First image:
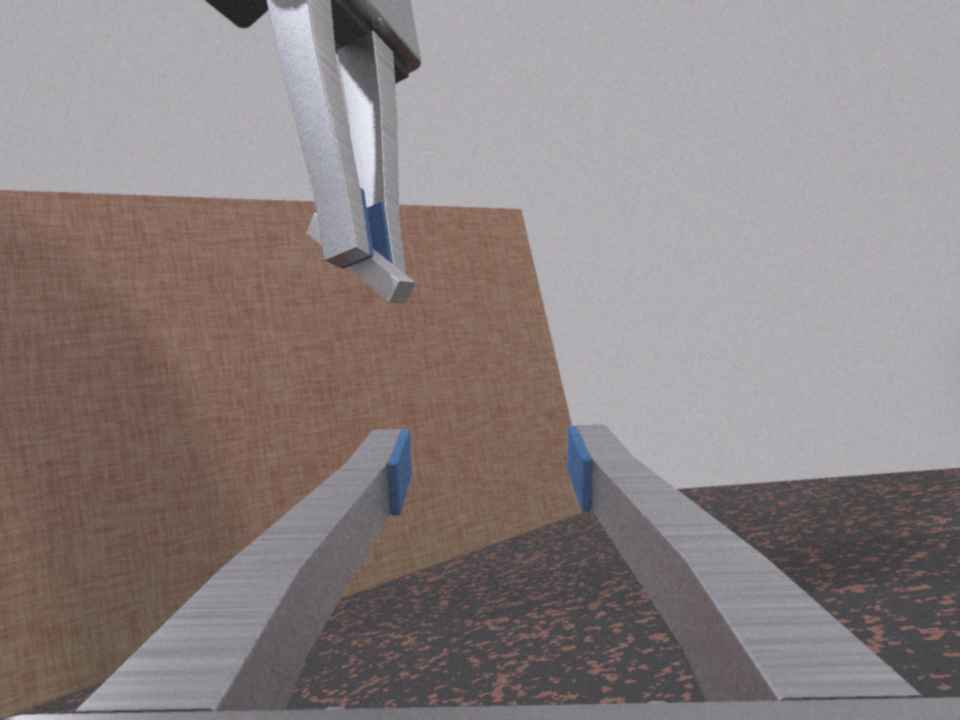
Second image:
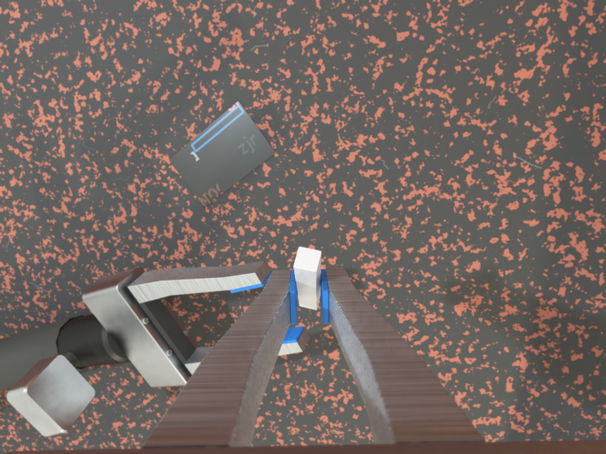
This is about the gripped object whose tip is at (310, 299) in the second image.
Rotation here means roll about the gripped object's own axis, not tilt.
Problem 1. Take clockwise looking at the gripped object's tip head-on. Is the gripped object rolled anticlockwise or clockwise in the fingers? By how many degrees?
15.0° anticlockwise

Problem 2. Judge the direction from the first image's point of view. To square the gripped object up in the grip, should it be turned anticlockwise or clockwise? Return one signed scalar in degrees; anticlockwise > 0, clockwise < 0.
-15.0

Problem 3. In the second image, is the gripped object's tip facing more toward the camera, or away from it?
Away
